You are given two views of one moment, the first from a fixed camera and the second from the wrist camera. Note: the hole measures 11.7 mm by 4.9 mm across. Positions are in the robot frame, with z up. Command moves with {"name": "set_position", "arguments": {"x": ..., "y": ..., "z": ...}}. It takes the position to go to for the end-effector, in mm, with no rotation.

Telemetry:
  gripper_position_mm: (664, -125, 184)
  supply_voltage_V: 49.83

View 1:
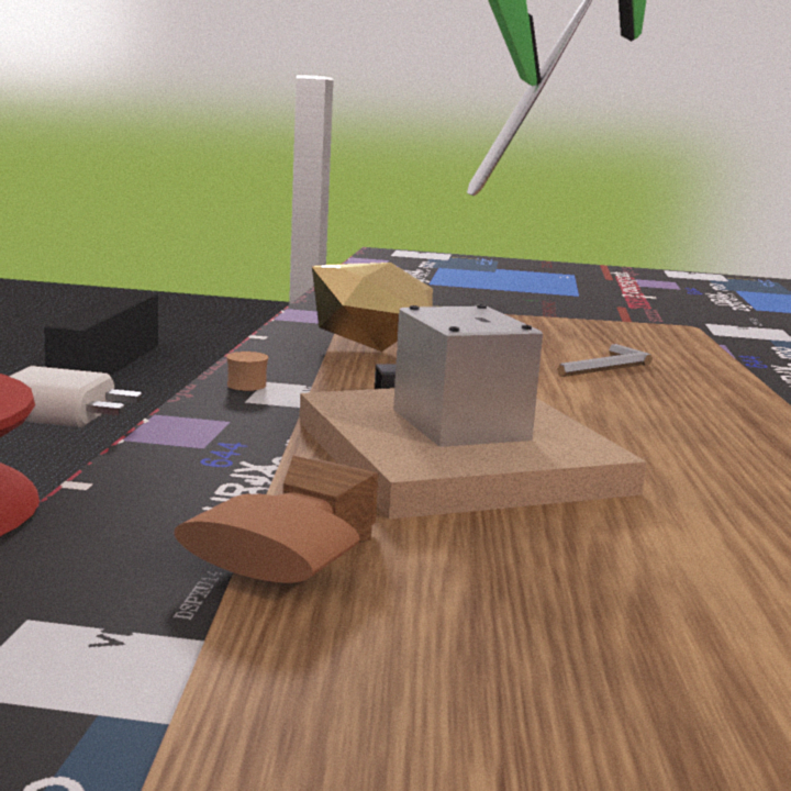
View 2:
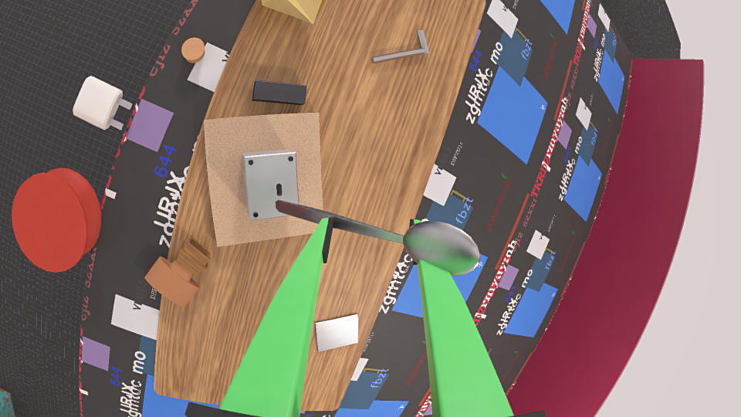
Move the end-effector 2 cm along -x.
{"name": "set_position", "arguments": {"x": 644, "y": -125, "z": 184}}
